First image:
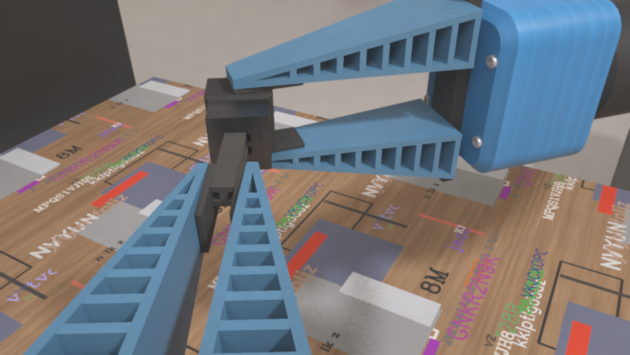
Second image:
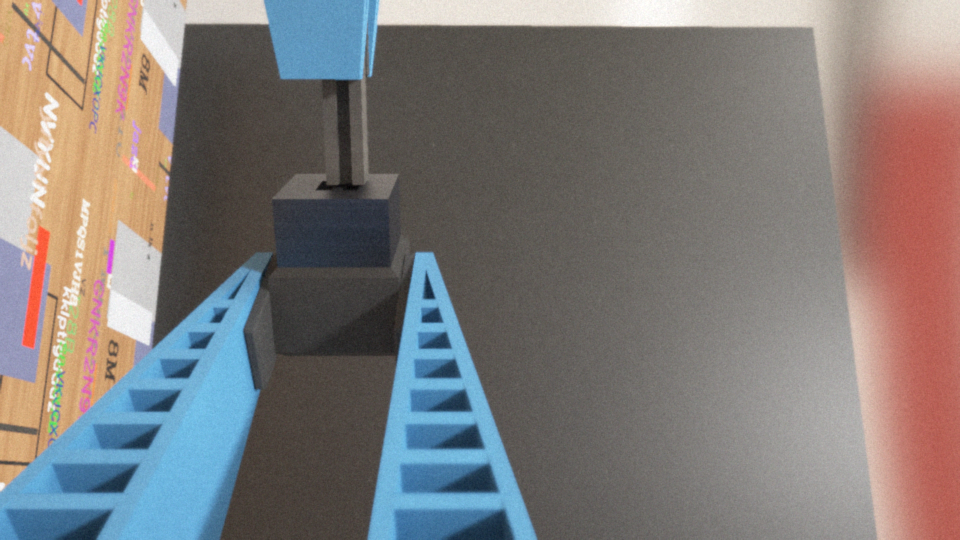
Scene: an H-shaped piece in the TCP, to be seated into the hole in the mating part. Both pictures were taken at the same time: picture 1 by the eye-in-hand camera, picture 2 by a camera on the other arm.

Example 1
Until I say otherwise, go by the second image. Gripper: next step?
Tilt the H-shaped piece's rear end 4 degrees closer to the camera, pivoting on its tip. Move the H-shaped piece 1.7 mm left and 0.7 mm closer to the camera. Then guide it straight in.
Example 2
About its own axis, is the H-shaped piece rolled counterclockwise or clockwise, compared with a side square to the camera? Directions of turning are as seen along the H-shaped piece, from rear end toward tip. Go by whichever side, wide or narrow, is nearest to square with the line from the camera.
Clockwise
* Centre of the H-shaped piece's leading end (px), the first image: (236, 141)
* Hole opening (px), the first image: (239, 144)
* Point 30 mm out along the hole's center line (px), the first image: (236, 196)
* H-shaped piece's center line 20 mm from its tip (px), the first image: (229, 174)
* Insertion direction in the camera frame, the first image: [-0.08, -0.55, 0.83]
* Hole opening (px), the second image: (339, 185)
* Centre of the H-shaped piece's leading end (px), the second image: (348, 182)
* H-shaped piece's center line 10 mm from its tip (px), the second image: (346, 129)
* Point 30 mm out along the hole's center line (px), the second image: (329, 21)
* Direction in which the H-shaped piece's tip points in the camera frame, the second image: [0.00, 0.97, 0.26]
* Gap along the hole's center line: 0.4 mm
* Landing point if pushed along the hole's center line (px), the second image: (348, 184)
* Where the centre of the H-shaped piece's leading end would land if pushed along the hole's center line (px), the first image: (236, 141)
